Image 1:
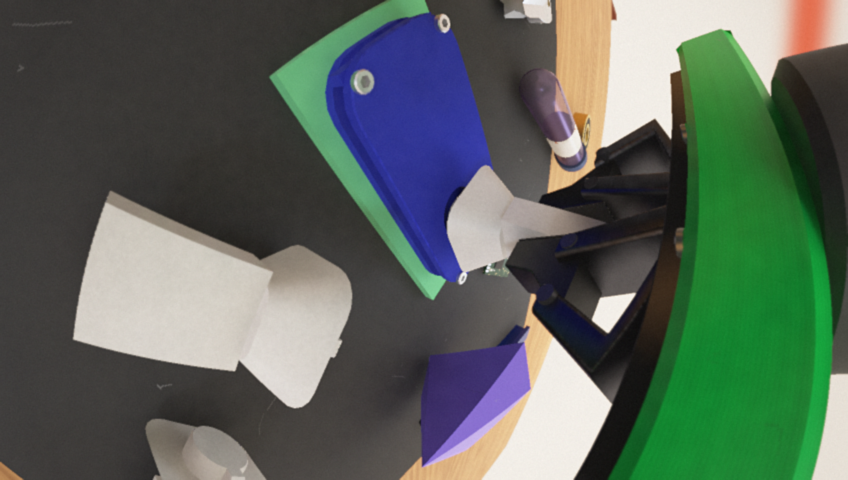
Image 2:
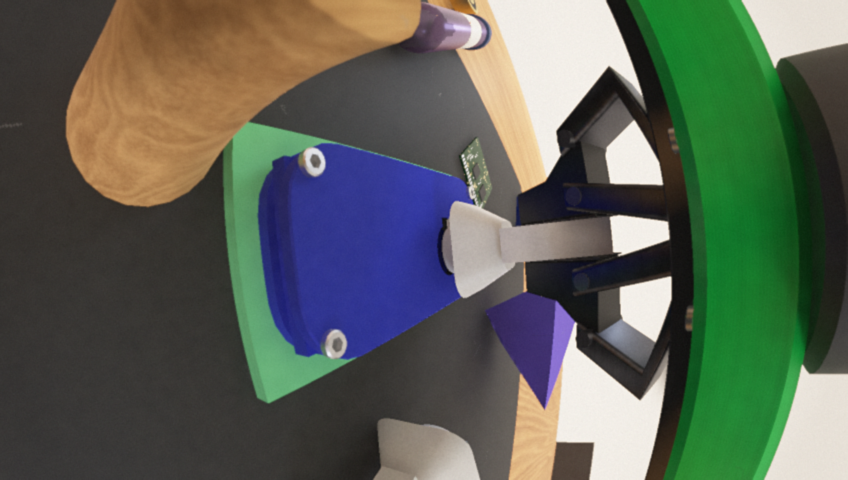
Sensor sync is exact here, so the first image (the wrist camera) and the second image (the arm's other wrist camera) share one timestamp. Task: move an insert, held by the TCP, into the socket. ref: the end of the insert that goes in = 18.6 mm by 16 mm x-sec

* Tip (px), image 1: (460, 215)
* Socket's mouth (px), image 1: (458, 210)
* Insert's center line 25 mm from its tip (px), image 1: (525, 235)
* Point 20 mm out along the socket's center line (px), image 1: (510, 225)
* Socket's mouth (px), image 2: (448, 250)
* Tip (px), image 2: (451, 250)
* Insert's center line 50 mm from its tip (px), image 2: (602, 235)
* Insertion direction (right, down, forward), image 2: [-0.88, 0.10, 0.47]
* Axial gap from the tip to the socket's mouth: 0.2 mm
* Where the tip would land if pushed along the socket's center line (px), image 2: (451, 250)
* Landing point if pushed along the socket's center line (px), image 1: (459, 215)
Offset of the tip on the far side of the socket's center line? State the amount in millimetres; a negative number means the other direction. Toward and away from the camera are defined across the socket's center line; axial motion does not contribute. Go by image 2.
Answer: 2.6
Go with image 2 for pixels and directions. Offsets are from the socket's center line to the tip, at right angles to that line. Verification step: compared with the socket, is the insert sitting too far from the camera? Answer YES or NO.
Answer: YES
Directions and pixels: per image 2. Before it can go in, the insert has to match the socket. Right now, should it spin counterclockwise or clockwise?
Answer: counterclockwise
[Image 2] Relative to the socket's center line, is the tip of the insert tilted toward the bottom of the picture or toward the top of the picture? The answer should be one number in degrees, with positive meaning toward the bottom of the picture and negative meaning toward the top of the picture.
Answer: 0
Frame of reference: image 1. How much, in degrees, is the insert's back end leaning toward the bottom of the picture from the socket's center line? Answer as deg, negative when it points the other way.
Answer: 0
